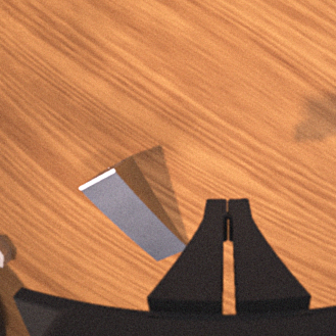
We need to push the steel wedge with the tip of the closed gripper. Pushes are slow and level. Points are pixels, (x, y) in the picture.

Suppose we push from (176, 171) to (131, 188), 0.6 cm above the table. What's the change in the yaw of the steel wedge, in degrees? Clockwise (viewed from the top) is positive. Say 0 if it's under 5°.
-24
